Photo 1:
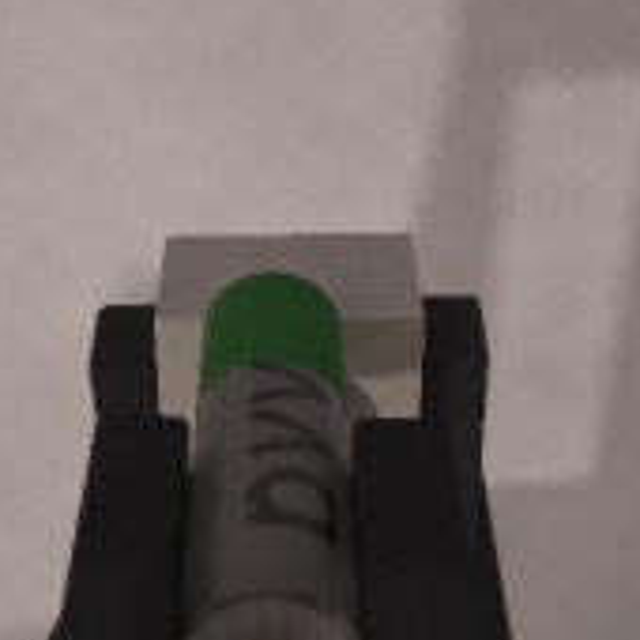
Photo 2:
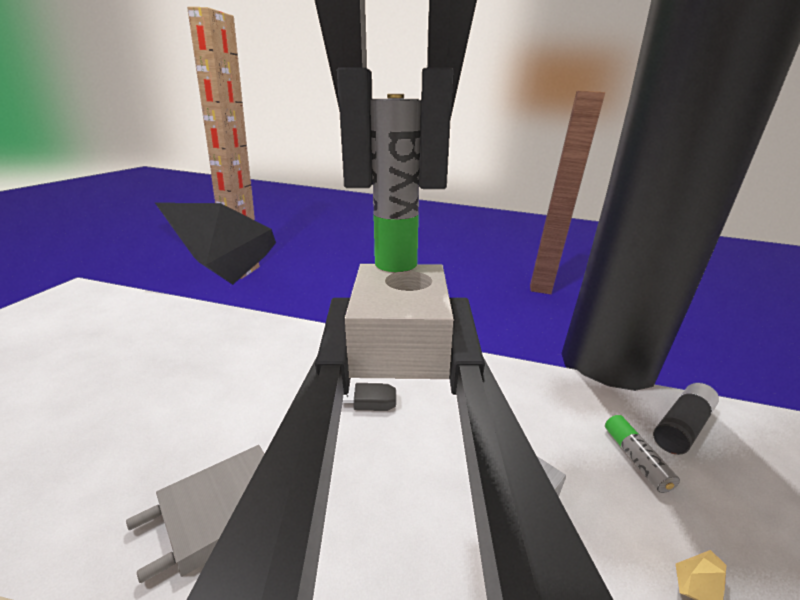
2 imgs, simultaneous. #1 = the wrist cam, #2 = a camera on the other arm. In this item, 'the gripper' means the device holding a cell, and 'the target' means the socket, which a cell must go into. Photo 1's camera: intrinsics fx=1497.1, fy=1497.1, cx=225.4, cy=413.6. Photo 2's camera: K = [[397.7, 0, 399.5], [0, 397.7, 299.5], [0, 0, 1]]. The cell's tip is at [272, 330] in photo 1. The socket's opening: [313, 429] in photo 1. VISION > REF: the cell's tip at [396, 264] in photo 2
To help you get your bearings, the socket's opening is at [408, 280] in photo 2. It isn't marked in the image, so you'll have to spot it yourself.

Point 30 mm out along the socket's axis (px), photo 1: [318, 612]
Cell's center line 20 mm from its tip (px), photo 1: [271, 440]
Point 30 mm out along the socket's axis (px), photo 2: [409, 181]
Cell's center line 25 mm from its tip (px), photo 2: [395, 189]
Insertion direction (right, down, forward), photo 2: [0.00, 0.89, 0.46]
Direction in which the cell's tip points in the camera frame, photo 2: [0.00, 0.89, 0.46]
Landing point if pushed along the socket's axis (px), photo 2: [396, 265]
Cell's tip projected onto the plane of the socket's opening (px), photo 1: [272, 330]
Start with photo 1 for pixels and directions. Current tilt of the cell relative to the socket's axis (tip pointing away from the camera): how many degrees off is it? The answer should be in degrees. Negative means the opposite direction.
0.0
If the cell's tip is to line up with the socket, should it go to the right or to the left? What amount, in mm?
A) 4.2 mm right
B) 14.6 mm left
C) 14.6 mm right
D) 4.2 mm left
A
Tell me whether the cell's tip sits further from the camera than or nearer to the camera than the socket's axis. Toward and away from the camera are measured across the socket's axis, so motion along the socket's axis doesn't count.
Nearer
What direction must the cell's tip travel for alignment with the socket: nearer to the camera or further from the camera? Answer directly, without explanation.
Further
